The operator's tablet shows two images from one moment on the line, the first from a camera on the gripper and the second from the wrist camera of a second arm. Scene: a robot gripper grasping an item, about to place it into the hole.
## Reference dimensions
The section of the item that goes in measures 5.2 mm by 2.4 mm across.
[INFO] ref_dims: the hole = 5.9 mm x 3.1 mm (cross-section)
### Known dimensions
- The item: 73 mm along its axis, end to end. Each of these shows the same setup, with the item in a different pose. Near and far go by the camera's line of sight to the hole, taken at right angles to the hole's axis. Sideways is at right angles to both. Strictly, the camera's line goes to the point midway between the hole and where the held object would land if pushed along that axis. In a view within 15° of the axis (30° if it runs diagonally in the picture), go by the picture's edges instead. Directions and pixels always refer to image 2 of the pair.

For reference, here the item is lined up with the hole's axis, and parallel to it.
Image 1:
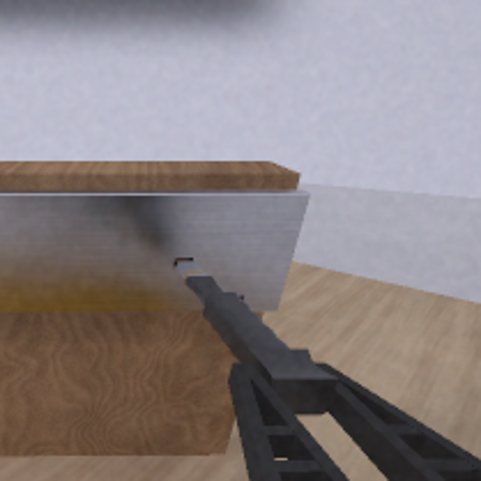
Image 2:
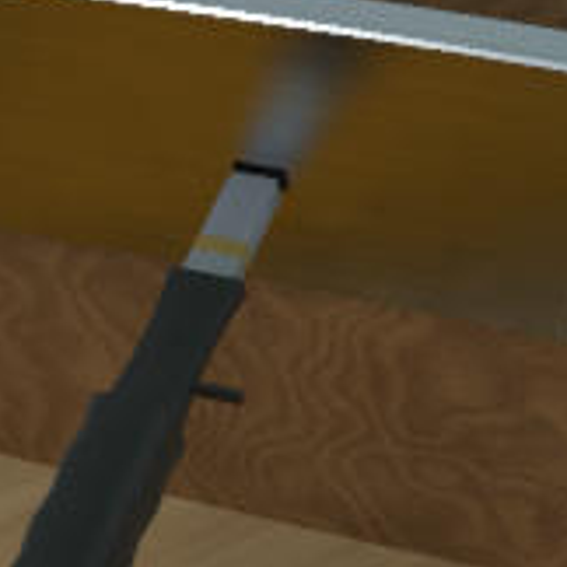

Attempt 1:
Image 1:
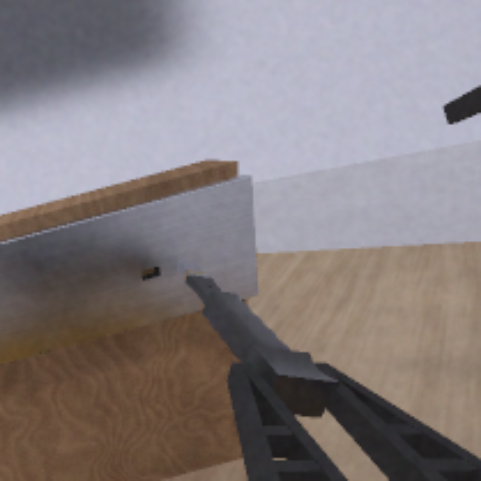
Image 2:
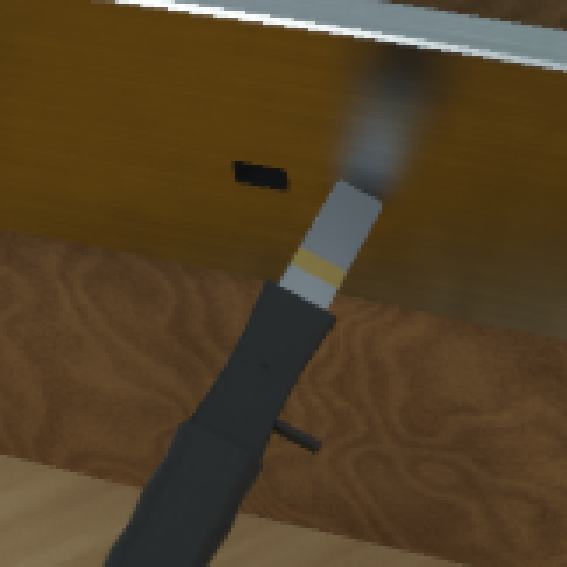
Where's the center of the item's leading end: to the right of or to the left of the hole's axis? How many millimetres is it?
Right, 10 mm
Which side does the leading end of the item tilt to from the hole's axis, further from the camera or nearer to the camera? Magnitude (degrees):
Nearer, 9°
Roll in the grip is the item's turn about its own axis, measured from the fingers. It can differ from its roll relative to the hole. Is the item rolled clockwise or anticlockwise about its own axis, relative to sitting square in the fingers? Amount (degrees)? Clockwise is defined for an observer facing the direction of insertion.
Clockwise, 8°
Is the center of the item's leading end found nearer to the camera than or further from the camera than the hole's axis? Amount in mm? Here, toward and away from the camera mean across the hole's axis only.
Nearer, 4 mm
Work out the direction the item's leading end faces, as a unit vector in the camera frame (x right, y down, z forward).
[0.38, -0.79, 0.48]
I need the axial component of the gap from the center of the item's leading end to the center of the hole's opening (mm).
0 mm

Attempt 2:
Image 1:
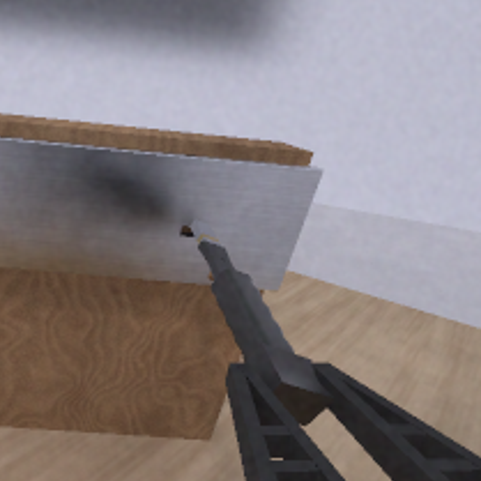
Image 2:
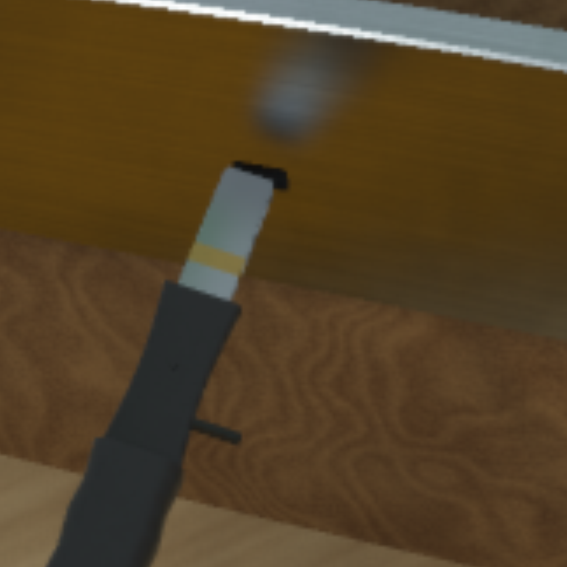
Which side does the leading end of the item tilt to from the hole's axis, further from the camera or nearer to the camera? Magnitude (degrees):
Nearer, 11°
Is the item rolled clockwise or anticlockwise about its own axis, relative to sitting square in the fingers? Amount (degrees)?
Clockwise, 20°
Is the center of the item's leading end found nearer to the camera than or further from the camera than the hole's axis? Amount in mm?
Nearer, 3 mm
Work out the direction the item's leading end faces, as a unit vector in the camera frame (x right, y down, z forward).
[0.27, -0.86, 0.43]
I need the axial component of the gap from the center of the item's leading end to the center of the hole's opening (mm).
4 mm
